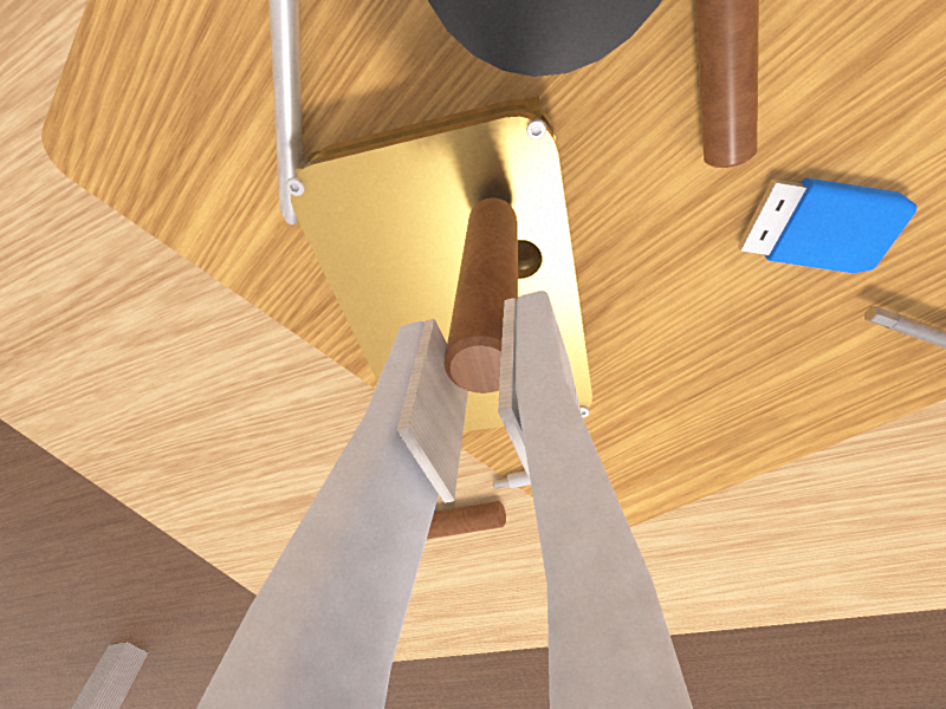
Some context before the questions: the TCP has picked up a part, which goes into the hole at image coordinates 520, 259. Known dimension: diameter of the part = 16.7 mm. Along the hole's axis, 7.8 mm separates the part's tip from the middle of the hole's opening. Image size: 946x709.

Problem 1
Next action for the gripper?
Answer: Move the part 11 mm to the right and 19 mm further from the camera. Then slide it straight in.
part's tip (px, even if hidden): (493, 220)
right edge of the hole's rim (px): (542, 260)
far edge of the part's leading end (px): (492, 238)
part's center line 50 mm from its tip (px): (486, 300)
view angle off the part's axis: 24°
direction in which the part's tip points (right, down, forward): [0.06, -0.63, 0.78]
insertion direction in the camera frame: [0.08, -0.64, 0.77]
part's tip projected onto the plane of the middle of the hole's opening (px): (494, 210)
